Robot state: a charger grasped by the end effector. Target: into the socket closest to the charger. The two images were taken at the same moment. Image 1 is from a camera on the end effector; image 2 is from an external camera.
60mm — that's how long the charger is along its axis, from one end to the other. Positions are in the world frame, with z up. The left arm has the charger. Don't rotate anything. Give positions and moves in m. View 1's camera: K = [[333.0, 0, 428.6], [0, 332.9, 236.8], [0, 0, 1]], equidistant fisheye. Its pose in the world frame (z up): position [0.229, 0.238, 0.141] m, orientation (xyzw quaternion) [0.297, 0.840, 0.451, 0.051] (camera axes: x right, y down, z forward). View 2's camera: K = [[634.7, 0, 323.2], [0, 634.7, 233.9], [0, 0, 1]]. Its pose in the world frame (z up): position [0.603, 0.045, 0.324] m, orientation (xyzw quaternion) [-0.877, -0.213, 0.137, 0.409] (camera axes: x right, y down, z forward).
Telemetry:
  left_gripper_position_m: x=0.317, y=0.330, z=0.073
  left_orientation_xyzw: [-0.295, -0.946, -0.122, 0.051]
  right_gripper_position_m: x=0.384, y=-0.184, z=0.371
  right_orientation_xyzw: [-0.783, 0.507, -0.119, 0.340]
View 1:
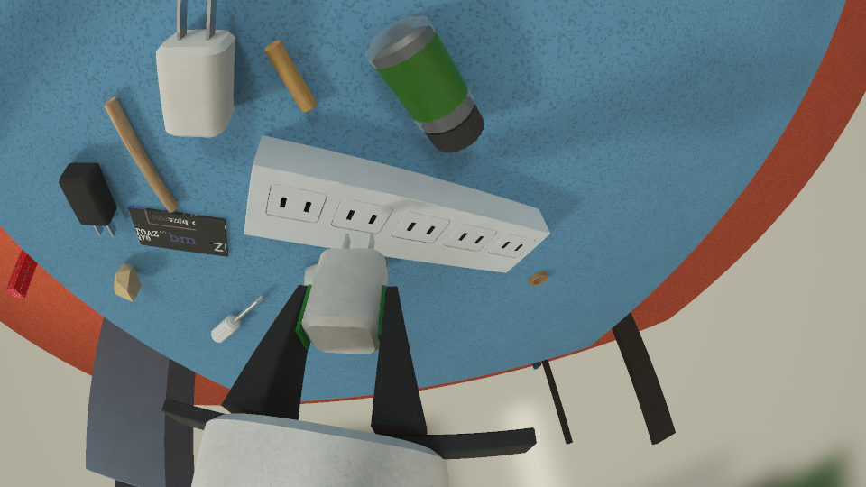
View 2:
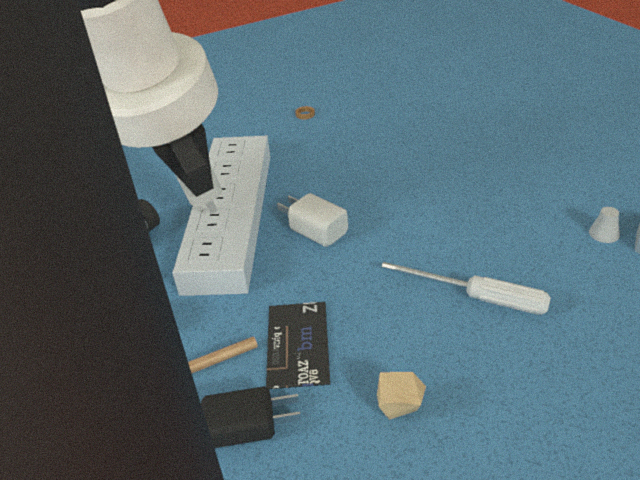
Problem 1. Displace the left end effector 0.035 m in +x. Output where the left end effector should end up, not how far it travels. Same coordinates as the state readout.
x=0.352, y=0.330, z=0.073
